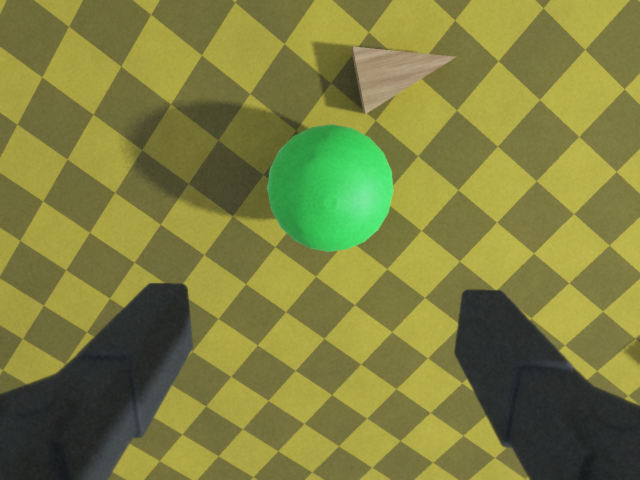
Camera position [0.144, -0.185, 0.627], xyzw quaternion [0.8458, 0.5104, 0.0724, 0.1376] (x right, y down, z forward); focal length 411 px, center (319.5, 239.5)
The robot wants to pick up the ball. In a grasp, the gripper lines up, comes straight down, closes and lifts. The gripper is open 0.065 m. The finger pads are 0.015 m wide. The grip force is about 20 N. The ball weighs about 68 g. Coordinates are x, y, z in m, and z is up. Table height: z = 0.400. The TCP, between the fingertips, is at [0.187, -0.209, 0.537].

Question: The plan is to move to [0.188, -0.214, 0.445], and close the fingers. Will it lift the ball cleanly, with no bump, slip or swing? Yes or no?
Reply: No
